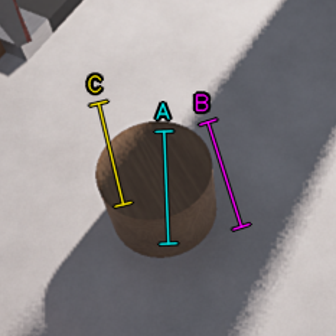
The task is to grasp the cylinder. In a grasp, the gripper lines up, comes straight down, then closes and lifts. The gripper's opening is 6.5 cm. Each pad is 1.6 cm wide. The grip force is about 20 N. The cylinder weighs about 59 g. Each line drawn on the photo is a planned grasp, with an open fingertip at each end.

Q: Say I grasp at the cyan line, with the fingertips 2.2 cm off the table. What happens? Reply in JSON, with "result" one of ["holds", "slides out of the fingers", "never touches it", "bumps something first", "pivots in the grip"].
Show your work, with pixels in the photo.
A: Open fingertips: (164, 131) and (168, 243)
Way in: clear.
The fingers overlap it by 2.0 cm from their tips.
Width at the pads: 5.4 cm
Once gripped, the pads press on it head-on.
Weight: about 59 g
Center of mass: (159, 189), 0.4 cm horizontally from the middle of where it's gripped
The pads can hold that.
Answer: {"result": "holds"}
